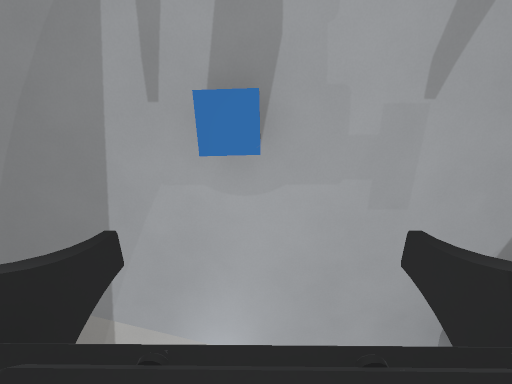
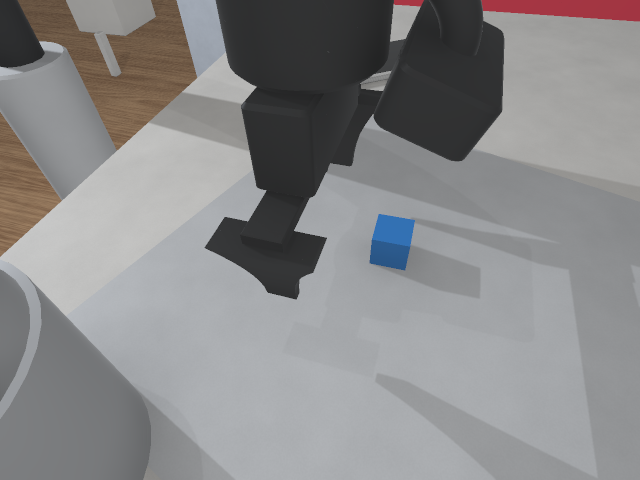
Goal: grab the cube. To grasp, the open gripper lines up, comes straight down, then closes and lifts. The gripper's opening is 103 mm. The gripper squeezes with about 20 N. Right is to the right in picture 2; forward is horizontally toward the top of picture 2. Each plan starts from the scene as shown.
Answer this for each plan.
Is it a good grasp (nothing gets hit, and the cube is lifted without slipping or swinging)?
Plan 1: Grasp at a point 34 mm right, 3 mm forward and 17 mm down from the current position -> Yes
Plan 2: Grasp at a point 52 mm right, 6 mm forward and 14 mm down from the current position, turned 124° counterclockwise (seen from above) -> Yes
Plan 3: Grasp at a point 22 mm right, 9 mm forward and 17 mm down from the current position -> No
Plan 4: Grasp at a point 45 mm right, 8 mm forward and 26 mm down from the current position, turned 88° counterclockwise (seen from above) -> Yes
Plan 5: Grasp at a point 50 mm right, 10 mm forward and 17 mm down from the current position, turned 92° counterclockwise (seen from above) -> Yes
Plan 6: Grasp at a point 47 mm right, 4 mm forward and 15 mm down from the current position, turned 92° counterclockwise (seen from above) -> Yes
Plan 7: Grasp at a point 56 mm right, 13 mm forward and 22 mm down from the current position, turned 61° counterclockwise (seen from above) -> No
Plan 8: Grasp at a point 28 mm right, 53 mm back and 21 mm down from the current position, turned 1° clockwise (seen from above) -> No
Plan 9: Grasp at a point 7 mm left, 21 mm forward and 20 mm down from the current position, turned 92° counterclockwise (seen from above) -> No
